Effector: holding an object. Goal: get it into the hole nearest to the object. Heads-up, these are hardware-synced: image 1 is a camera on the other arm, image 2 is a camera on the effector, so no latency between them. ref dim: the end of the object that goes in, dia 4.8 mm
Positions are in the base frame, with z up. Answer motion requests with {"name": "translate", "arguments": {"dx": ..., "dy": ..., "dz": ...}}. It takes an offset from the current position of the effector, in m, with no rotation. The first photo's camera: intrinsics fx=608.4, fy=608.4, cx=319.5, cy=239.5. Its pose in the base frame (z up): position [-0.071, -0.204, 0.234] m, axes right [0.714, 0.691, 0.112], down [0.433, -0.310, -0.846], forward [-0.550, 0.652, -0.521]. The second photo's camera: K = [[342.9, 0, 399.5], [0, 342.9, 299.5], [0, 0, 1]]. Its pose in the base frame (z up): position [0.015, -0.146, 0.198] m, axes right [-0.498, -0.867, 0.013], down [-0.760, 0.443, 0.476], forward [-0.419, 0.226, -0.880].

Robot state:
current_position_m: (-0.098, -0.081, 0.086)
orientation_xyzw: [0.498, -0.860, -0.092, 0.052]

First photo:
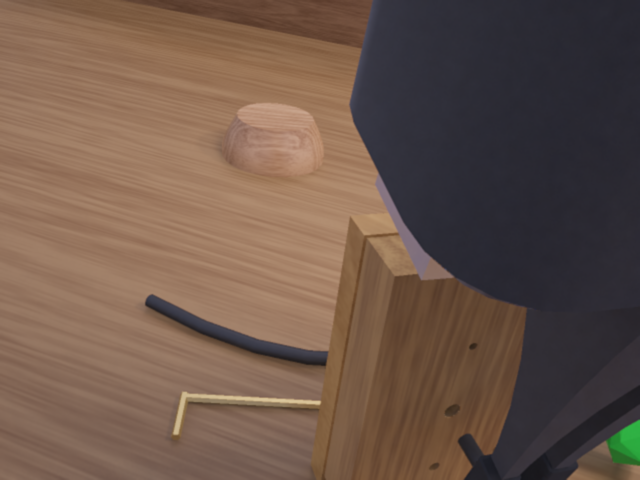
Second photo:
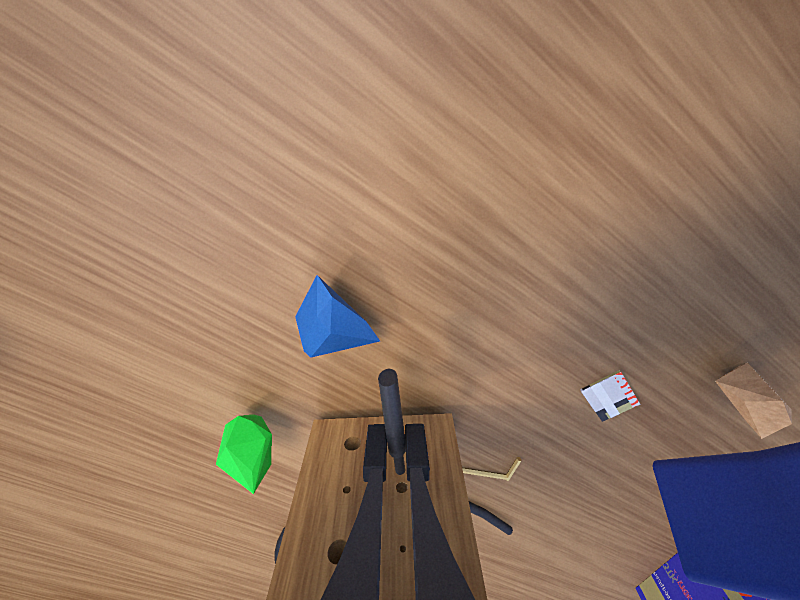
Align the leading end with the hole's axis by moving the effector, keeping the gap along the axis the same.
{"name": "translate", "arguments": {"dx": 0.000, "dy": 0.000, "dz": 0.003}}
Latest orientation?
[0.498, -0.860, -0.092, 0.052]
